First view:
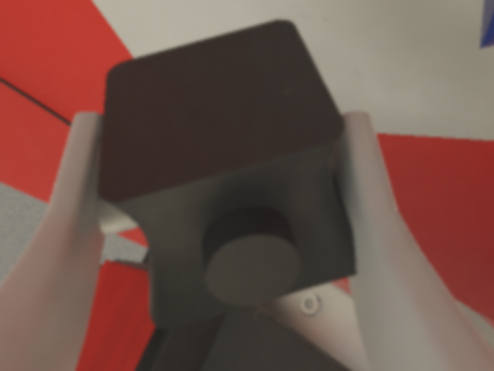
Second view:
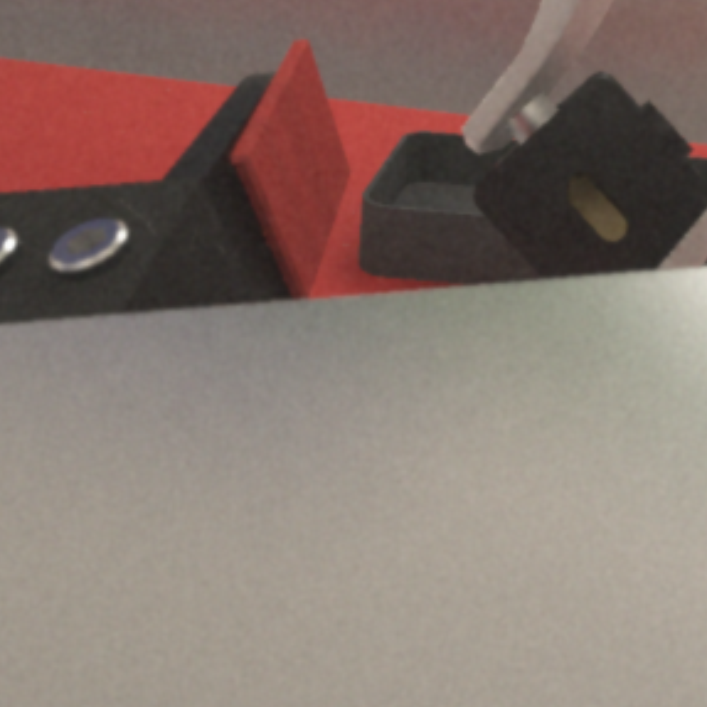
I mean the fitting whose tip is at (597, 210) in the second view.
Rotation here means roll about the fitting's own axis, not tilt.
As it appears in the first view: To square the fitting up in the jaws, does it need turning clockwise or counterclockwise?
Clockwise
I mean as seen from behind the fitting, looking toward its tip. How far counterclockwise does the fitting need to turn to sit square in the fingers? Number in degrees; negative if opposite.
-8
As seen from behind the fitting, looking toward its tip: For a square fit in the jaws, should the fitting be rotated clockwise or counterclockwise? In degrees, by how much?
Clockwise, 8°
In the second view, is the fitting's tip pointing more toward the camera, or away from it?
Toward
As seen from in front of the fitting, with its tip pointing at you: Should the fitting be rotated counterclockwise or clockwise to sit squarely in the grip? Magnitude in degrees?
Counterclockwise, 8°
